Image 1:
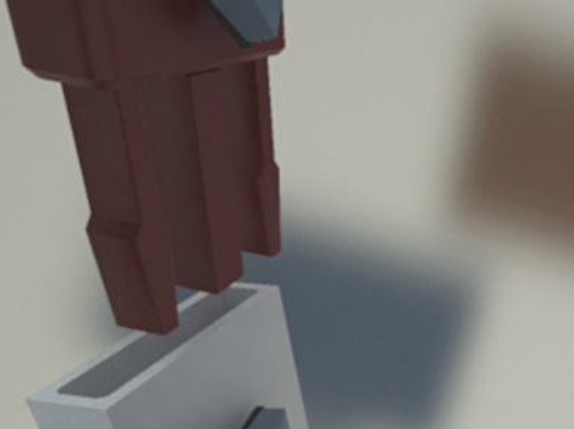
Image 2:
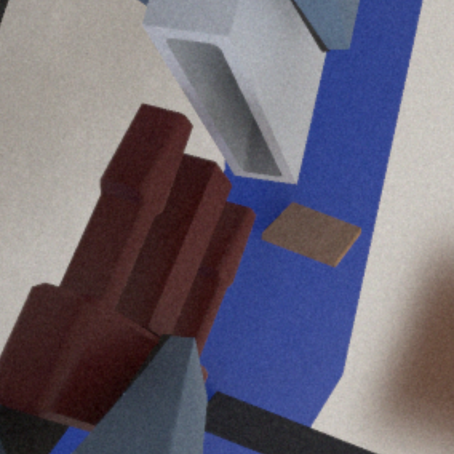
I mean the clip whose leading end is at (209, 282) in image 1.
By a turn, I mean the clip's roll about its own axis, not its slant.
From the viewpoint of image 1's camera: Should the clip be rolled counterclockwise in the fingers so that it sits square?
No

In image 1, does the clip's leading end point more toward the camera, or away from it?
Away
